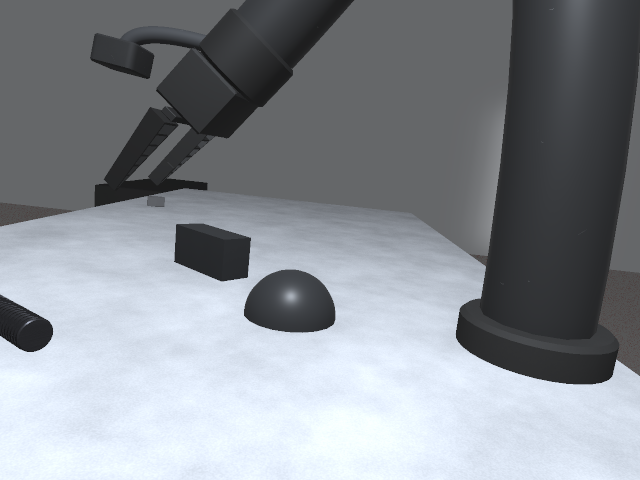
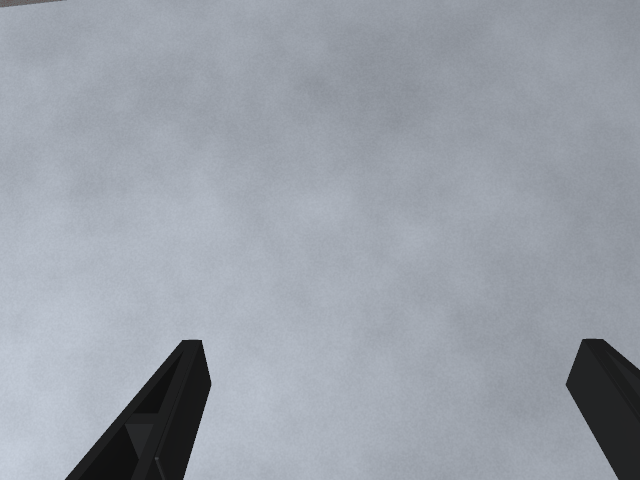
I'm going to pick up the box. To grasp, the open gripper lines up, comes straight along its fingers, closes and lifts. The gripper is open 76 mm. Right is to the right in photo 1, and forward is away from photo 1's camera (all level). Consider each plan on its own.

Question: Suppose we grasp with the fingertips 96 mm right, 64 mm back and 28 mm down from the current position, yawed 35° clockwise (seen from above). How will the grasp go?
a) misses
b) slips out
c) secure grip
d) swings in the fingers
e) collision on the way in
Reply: c

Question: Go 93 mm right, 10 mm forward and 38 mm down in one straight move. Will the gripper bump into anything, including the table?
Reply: Yes

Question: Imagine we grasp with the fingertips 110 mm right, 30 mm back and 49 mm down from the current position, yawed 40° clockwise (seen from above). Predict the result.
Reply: A finger hits the box on the way in.

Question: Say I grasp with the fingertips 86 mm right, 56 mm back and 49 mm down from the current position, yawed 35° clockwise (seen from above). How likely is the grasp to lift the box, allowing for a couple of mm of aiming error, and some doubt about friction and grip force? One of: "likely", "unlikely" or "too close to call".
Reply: likely

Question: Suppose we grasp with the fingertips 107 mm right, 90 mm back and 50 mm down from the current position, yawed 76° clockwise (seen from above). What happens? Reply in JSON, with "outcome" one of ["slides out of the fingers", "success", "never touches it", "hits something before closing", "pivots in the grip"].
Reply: {"outcome": "slides out of the fingers"}

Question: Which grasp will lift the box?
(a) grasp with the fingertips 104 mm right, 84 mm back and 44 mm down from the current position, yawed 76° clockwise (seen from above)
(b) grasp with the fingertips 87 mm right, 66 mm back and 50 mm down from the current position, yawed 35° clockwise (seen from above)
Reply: (b)
